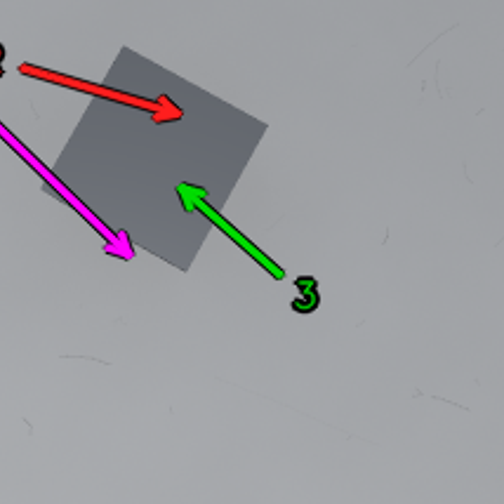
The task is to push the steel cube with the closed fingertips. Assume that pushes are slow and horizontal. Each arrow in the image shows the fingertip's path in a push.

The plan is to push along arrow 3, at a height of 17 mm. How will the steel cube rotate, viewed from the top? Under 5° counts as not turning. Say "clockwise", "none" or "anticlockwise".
none
